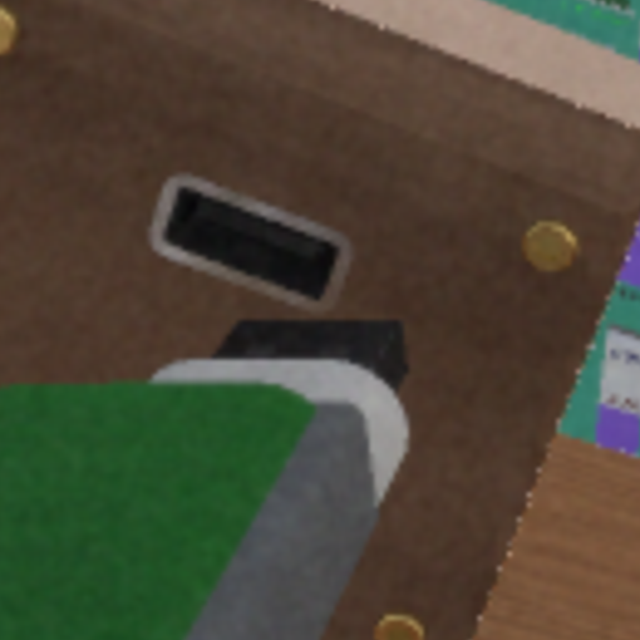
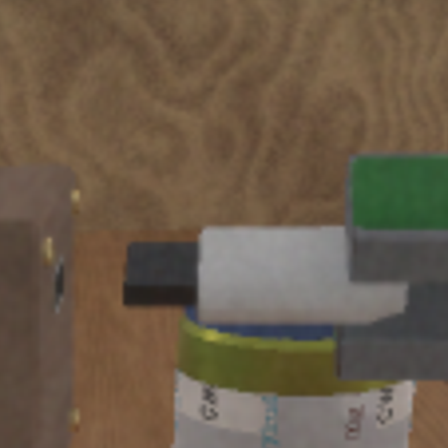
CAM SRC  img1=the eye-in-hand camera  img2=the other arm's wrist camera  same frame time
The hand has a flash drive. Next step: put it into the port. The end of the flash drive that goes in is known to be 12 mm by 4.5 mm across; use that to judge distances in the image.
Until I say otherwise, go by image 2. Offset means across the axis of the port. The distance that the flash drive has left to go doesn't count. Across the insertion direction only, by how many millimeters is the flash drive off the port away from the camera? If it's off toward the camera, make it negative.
+8.6 mm
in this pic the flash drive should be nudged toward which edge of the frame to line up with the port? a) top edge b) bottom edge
b
